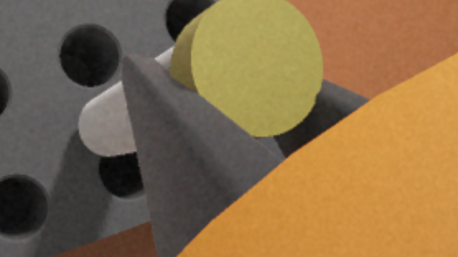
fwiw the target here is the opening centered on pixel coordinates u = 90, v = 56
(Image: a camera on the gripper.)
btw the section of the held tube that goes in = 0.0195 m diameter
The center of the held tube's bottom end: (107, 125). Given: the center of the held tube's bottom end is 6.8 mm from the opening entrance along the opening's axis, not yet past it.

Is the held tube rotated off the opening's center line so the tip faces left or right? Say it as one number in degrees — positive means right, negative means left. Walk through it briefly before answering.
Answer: Tip at (107, 125)
50 mm back along its center line: (149, 109)
If it were straight, that would be at (149, 108)
The difference has a component of 0.3 px left
At about 3.84 px/mm, that's 0.3 / 3.84 = 0.1 mm
Its top leans asin(0.1 / 50) = 0° that way
Answer: 0
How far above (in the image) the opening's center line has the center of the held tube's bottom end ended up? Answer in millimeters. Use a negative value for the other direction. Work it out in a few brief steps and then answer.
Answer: Tip at (107, 125), opening at (90, 56)
Gap along the axis ≈ 6.8 mm
Pushed straight in, it lands at (103, 127)
Its miss has a component of 71.4 px down in the image
Scale that way ≈ 3.01 px/mm
Offset = 71.4 / 3.01 = 23.7 mm
Answer: -23.7
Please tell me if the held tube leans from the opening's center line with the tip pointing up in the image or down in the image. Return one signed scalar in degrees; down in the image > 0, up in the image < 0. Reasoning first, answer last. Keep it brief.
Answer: Tip at (107, 125)
50 mm back along its center line: (149, 109)
If it were straight, that would be at (149, 108)
The difference has a component of 0.4 px down in the image
At about 4.0 px/mm, that's 0.4 / 4.0 = 0.1 mm
Its top leans asin(0.1 / 50) = 0° that way
Answer: 0
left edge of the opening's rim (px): (60, 56)
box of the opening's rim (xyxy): [60, 26, 119, 86]
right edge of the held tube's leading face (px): (134, 125)
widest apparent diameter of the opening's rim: 61 px
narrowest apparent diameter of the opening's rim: 59 px
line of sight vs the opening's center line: 15°
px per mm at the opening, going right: 2.9
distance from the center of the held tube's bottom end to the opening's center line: 24.0 mm
